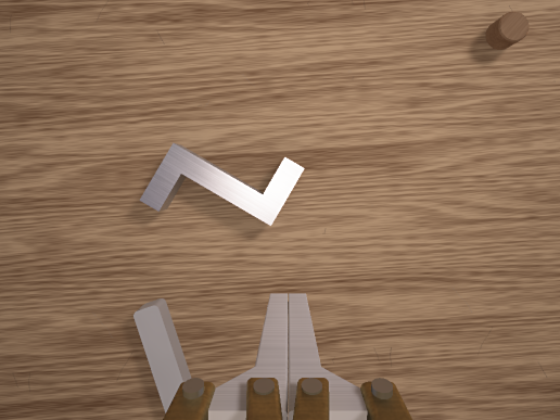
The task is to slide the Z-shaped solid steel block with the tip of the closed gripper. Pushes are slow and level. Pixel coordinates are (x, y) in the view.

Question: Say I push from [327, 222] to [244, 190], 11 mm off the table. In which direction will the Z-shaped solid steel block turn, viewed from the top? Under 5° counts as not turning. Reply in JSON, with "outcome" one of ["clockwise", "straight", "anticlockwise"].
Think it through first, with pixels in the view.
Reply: In the view, it goes mostly left.
The center of mass is at [224, 183].
The push's line passes through the center of mass.
Pushing left, through the center of mass, slides it with almost no turn.
Answer: {"outcome": "straight"}
